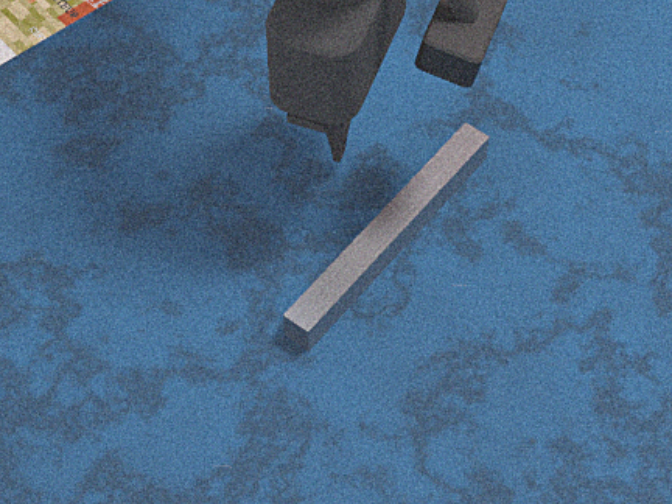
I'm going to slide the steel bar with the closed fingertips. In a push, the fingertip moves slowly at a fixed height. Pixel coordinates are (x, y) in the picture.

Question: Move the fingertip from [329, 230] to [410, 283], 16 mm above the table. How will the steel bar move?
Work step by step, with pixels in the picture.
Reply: In the picture, it goes mostly right.
The center of mass is at [390, 232]. Projected to the push's height, it's at [390, 227].
The push's line passes below the center of mass.
Pushing right, below the center of mass, turns it counterclockwise.
Answer: It slides, and turns counterclockwise by about 30° (seen from above).
